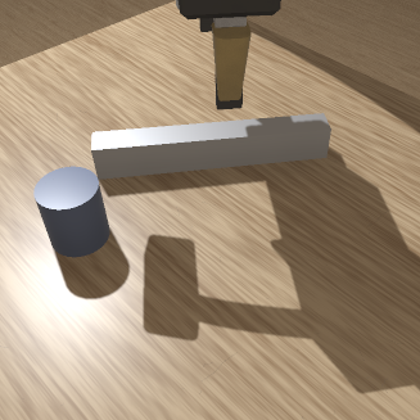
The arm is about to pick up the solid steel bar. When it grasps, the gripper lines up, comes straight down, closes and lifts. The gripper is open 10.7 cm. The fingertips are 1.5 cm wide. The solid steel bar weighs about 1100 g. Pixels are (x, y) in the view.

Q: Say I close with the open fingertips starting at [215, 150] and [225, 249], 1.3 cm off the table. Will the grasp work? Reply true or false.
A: false
